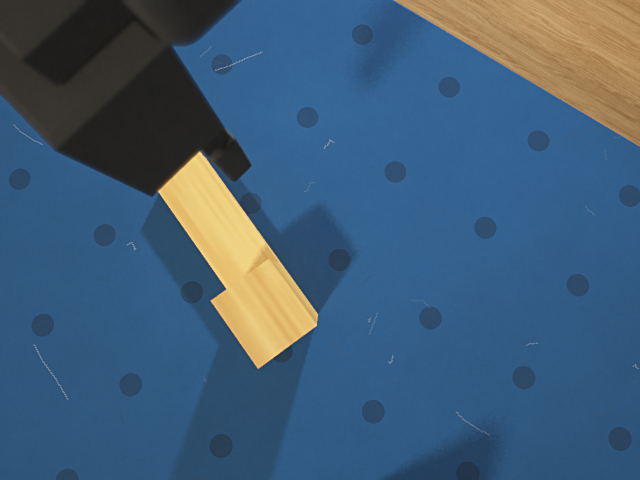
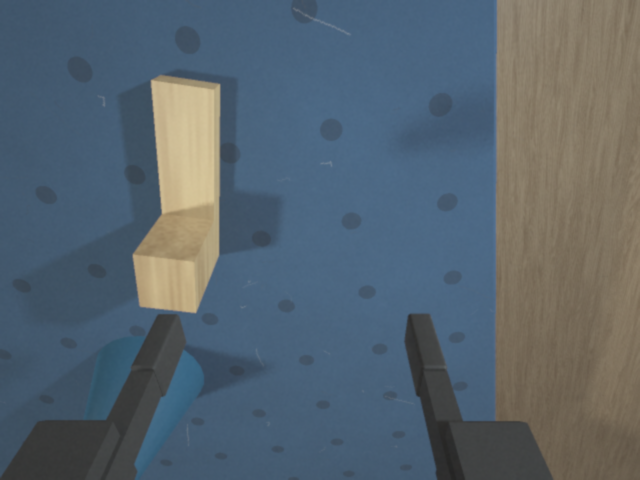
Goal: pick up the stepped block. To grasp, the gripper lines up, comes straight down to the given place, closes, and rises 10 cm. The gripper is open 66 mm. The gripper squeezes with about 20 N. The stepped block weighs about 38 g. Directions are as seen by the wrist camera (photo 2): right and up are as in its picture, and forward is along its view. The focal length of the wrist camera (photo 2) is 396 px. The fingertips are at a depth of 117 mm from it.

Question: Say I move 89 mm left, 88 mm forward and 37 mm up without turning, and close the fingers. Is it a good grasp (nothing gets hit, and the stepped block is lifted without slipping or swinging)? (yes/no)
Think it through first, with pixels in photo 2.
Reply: Open fingertips: (71, 219) and (197, 219)
Their height above the table: 16 mm
Way in: a finger hits the stepped block at (180, 265).
Answer: no
